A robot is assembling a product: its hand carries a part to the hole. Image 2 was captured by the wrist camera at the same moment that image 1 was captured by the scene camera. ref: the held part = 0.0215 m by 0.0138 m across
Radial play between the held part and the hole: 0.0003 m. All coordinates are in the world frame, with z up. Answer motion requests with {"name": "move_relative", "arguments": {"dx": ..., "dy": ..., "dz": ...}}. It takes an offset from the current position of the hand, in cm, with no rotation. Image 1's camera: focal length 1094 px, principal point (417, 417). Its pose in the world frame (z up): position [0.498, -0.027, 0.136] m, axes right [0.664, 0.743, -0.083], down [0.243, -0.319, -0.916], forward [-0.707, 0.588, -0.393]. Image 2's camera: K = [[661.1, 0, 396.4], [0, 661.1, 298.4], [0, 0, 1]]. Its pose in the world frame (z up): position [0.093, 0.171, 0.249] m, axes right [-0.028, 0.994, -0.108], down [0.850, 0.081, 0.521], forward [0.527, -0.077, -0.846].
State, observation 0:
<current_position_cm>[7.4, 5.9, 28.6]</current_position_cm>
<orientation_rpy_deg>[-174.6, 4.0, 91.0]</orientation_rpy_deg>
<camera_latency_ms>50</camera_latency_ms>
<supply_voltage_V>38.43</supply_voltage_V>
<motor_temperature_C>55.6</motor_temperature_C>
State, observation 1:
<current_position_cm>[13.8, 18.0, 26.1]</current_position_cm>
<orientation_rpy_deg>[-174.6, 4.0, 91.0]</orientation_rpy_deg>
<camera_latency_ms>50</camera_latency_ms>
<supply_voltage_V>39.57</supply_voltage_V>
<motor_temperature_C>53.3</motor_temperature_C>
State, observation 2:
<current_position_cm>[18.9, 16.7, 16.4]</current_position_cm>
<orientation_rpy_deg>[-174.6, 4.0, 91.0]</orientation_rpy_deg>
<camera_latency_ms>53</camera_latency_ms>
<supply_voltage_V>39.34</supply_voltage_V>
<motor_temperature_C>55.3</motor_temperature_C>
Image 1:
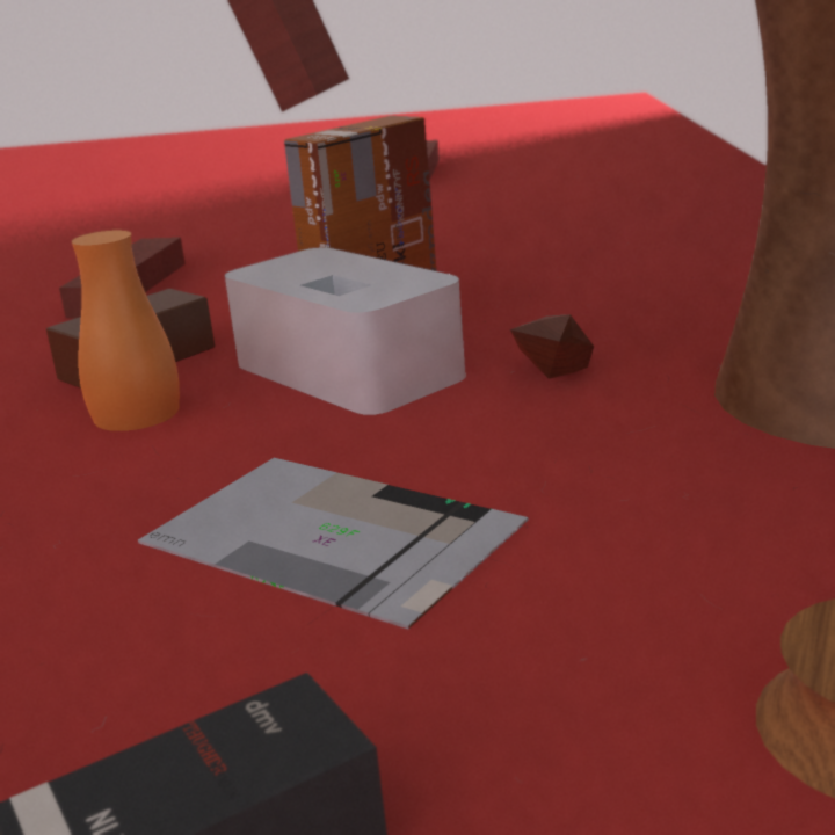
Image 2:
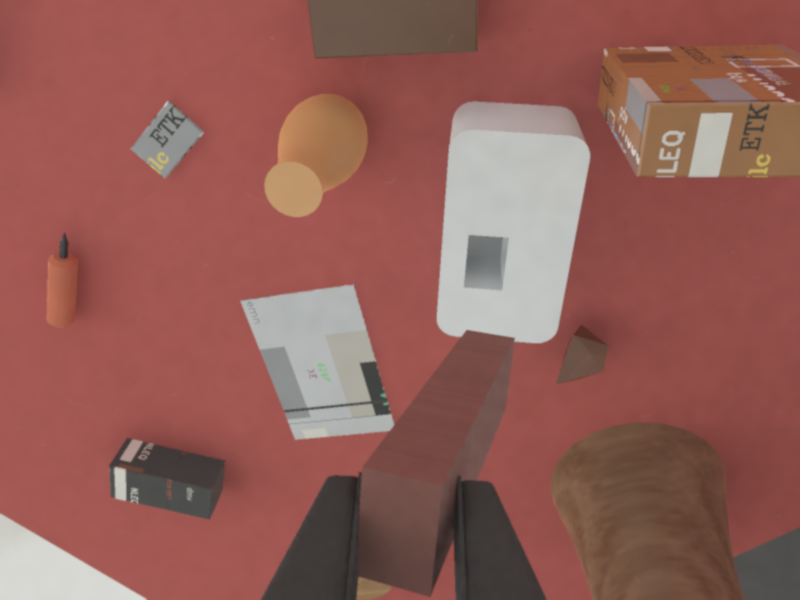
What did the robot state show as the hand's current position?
[18.9, 16.7, 16.4]
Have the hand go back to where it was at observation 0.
{"name": "move_relative", "arguments": {"dx": -11.5, "dy": -10.8, "dz": 12.2}}
